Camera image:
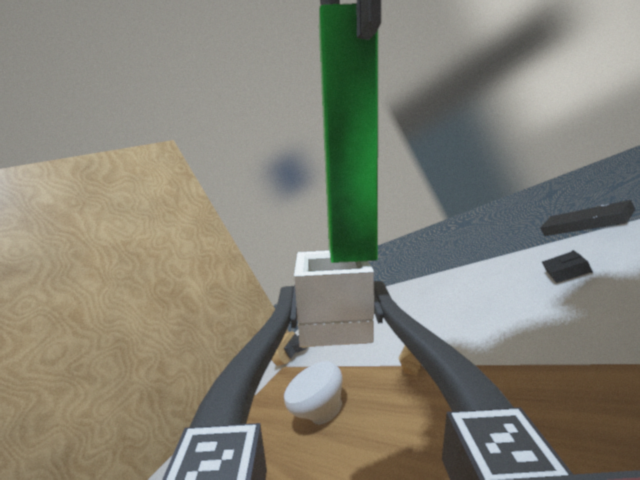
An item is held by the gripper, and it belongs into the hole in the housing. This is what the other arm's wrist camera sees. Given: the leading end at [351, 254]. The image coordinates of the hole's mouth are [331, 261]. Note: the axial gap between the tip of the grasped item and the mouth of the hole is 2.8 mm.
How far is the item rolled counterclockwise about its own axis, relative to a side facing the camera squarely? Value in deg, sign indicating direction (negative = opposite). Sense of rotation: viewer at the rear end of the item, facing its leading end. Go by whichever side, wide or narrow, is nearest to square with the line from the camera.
6
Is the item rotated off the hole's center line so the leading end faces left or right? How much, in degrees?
0 deg
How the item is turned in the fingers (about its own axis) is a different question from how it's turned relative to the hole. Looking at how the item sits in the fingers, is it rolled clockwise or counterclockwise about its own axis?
Clockwise
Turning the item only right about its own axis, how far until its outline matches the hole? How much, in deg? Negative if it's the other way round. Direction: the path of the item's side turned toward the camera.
1
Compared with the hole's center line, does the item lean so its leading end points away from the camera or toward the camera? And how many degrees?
1 deg away
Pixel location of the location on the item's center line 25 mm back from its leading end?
[350, 198]
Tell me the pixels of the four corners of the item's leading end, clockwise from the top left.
[328, 248], [370, 246], [378, 260], [330, 263]
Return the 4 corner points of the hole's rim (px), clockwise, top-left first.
[307, 255], [352, 252], [359, 267], [307, 270]
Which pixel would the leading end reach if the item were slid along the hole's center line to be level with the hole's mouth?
[352, 260]
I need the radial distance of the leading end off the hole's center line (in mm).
9.2
